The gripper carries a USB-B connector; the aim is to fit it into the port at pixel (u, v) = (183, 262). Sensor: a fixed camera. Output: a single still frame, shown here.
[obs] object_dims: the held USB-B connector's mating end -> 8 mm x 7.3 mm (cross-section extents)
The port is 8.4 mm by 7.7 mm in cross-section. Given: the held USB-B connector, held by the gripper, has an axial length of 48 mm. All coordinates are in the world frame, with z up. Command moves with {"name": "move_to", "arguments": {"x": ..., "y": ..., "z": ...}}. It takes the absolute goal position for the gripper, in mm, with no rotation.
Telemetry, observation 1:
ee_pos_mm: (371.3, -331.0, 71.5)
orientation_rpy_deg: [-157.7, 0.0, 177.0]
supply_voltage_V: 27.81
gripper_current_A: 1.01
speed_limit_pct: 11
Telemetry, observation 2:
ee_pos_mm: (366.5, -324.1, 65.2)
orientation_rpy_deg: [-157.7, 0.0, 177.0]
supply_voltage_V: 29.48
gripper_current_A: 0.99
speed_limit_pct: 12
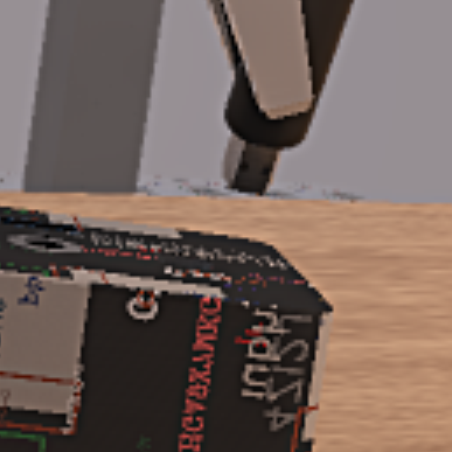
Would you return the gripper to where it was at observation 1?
{"name": "move_to", "arguments": {"x": 371.3, "y": -331.0, "z": 71.5}}
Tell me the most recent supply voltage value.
29.48 V
